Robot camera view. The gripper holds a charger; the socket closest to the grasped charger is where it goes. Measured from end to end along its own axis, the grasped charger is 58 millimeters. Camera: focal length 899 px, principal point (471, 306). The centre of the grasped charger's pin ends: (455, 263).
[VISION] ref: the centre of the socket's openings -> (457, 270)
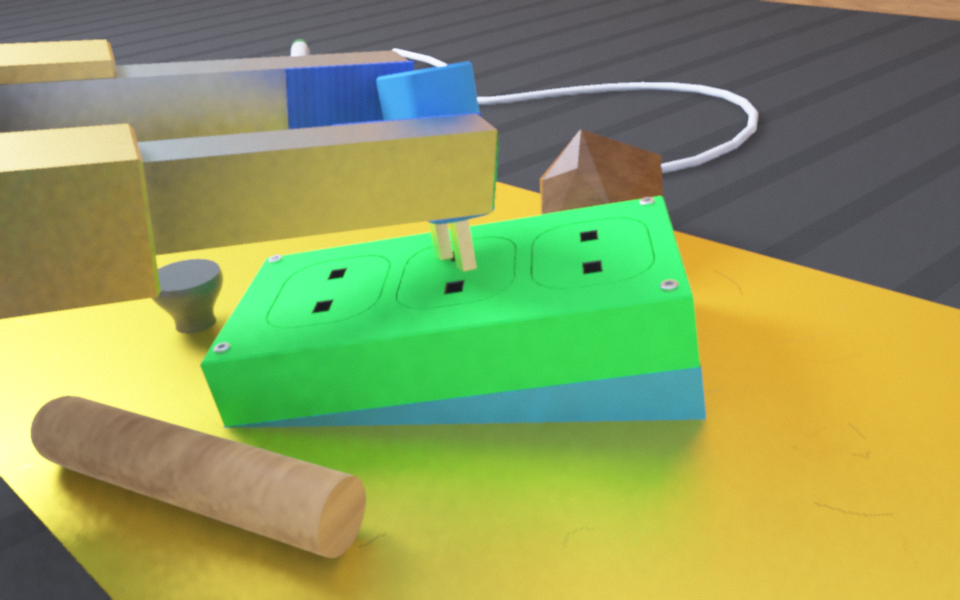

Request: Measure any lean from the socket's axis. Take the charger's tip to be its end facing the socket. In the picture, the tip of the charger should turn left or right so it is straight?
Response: right
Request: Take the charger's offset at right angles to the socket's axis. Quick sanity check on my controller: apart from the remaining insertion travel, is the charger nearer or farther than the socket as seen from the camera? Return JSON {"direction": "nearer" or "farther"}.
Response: {"direction": "nearer"}
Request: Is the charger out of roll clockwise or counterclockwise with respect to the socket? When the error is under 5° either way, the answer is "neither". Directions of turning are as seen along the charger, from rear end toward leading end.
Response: counterclockwise
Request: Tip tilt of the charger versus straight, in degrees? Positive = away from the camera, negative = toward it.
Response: -12°
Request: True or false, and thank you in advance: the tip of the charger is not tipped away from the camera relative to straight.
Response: True
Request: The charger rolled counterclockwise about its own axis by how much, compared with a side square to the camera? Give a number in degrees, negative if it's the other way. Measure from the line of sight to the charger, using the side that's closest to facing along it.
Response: +16
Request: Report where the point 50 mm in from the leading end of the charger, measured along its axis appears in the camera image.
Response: (425, 97)
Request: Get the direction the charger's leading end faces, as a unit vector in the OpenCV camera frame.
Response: [0.17, 0.95, 0.26]
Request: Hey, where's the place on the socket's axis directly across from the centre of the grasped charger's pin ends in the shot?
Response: (455, 262)
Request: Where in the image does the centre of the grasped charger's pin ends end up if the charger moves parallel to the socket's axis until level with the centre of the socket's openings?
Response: (457, 272)
